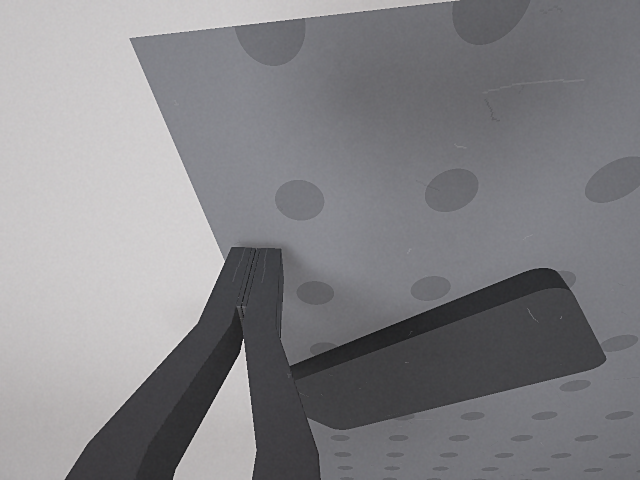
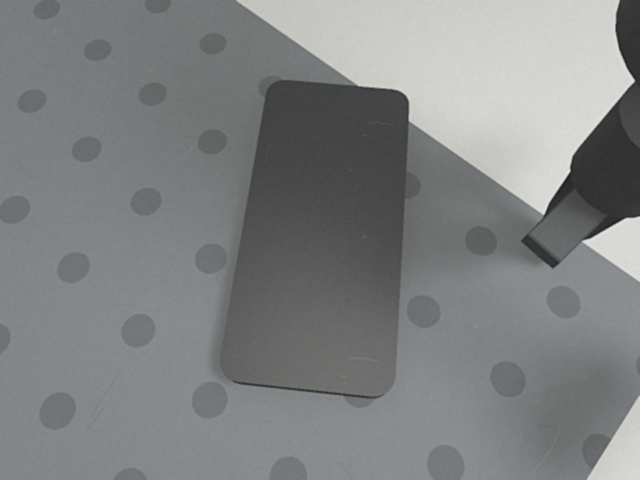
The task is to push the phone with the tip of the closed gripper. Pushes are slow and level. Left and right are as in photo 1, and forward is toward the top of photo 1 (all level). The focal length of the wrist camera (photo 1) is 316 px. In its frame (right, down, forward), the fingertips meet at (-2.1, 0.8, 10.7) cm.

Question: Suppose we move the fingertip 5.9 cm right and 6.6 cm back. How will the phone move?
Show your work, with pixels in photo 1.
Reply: The push goes from (258, 263) to (401, 361).
In photo 1, it goes mostly right.
The center of mass is at (412, 372).
The push's line passes through the center of mass.
Pushing right, through the center of mass, slides it with almost no turn.
Answer: It slides along with almost no turn.

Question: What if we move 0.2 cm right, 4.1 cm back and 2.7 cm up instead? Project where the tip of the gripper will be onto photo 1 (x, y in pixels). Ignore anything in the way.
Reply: (265, 396)
